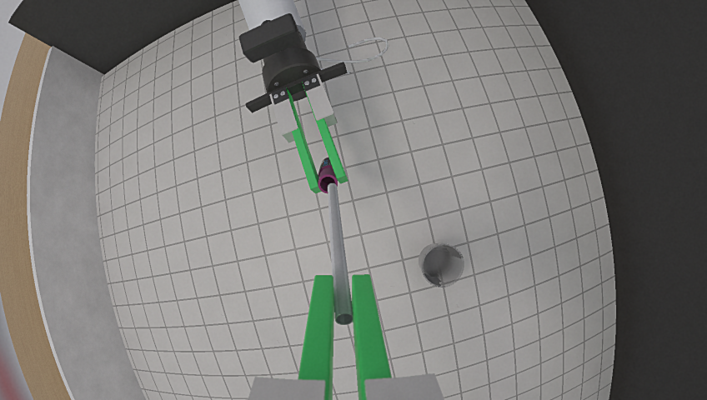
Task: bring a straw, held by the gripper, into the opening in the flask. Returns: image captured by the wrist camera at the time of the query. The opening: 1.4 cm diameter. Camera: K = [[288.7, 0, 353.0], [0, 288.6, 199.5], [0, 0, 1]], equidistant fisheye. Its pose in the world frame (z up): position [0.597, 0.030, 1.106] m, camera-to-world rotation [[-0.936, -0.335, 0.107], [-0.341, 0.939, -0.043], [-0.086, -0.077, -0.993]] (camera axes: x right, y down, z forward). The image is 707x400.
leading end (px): (332, 187)
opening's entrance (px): (327, 184)
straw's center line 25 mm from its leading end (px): (333, 199)
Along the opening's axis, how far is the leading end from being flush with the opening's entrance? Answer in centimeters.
Hard to tell when looking along the axis: about 0 to 1.7 cm. A side view would settle it.
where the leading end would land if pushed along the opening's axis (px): (332, 184)
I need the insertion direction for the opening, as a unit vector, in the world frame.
[0.26, -0.30, -0.92]
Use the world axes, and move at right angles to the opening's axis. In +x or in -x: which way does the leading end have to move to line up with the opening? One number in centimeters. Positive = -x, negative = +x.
-0.4
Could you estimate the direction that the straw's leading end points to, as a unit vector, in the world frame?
[0.33, -0.40, -0.86]
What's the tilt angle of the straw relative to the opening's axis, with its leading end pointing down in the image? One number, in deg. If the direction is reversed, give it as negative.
-8
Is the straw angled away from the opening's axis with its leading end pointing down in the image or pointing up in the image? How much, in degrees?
8 degrees up
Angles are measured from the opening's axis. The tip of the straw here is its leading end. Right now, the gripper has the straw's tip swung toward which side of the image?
Left
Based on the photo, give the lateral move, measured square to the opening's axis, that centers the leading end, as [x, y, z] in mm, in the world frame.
[3.9, 1.5, 0.6]
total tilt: 8 degrees
